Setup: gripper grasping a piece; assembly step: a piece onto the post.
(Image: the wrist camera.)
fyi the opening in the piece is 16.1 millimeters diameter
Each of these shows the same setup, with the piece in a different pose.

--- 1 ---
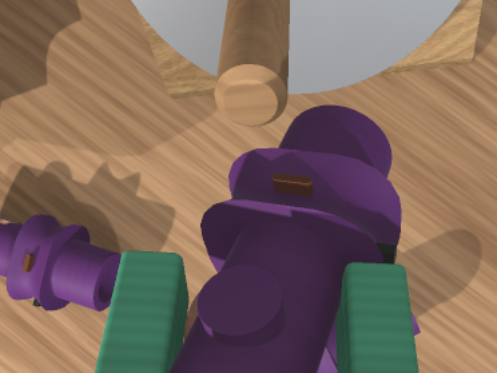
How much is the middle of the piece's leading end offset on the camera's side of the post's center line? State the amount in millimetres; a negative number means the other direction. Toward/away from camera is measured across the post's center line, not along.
-8
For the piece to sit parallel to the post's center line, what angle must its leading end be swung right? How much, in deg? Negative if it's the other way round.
-17.6
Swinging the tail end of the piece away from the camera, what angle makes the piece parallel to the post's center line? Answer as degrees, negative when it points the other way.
1.7
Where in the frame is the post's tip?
(250, 103)
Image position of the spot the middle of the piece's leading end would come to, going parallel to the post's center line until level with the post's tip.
(336, 133)

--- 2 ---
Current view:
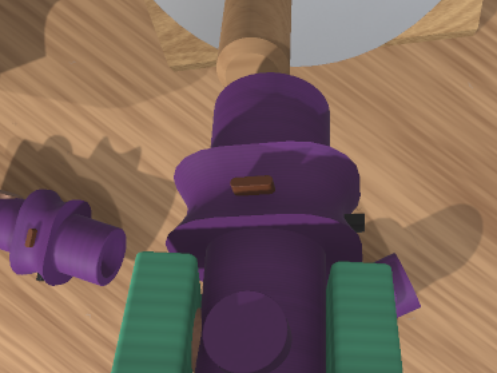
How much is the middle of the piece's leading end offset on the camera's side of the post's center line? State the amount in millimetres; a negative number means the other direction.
-2
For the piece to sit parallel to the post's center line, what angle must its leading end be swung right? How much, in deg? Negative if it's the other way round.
0.5
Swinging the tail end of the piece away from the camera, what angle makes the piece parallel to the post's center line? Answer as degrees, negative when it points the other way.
-8.6
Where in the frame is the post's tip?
(252, 77)
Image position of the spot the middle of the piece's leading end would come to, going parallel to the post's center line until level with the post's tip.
(273, 85)

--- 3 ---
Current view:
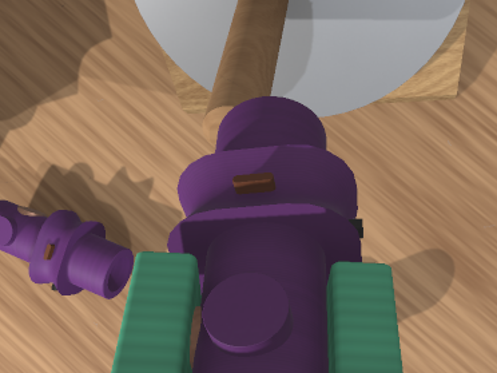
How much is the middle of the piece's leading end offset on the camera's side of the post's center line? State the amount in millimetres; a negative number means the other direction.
15
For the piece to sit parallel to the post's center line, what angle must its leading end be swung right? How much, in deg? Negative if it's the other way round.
4.9
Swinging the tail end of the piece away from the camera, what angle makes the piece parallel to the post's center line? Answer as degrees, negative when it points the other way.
1.2
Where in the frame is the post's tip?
(231, 137)
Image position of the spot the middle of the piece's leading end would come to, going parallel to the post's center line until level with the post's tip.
(279, 97)

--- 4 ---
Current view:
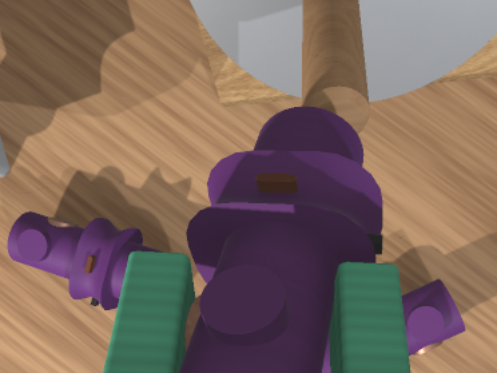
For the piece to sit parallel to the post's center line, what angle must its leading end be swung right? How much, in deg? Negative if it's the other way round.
-9.7
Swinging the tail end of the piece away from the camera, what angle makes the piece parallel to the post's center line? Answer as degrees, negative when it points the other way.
4.9
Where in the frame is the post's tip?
(336, 121)
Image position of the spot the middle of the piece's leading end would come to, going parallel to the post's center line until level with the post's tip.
(309, 122)

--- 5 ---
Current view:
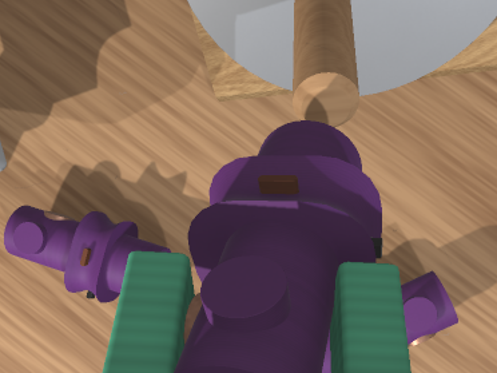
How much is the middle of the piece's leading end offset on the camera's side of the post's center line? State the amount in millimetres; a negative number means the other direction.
-4
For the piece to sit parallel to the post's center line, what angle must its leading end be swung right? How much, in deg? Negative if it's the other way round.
-9.5
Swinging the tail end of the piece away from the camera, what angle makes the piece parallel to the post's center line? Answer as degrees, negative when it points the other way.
10.3
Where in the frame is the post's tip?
(326, 107)
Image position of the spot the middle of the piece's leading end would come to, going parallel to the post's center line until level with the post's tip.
(309, 124)

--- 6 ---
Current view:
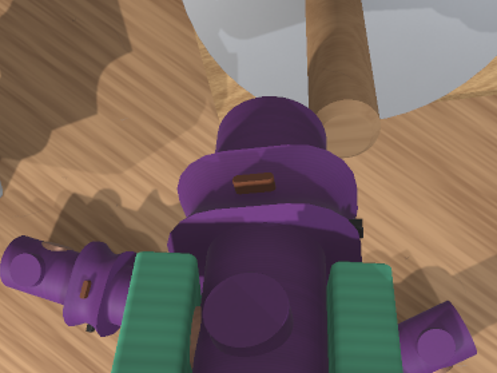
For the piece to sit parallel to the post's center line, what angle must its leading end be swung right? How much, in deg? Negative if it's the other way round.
-0.9
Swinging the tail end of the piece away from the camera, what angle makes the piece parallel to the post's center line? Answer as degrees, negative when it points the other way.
-2.0
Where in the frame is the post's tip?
(345, 136)
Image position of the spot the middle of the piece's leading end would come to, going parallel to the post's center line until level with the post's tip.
(272, 135)

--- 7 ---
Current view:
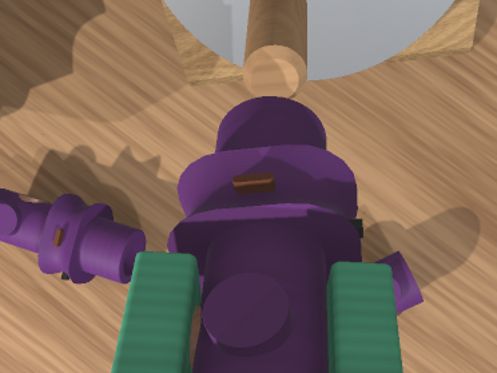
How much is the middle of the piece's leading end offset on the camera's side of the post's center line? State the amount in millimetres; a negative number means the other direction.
0
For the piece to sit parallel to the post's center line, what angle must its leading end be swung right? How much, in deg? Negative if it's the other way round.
0.0
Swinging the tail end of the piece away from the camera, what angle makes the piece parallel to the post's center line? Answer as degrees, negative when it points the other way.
0.0
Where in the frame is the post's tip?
(274, 80)
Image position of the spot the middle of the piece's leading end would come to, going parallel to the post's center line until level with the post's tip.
(274, 80)

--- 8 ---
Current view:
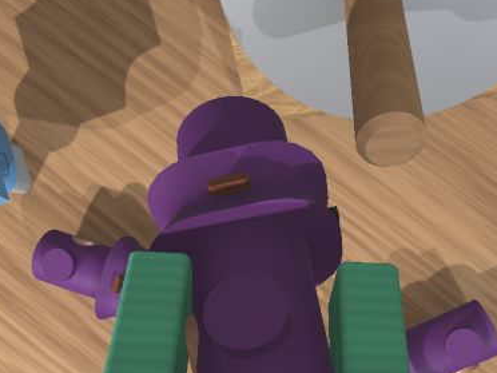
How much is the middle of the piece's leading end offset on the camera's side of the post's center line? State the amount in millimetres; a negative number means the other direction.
5
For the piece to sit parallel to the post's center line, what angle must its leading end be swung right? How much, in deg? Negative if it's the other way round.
9.8
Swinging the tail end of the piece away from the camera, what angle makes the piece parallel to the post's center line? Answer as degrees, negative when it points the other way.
-0.9
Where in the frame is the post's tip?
(391, 147)
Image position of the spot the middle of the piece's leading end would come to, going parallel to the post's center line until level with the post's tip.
(232, 135)
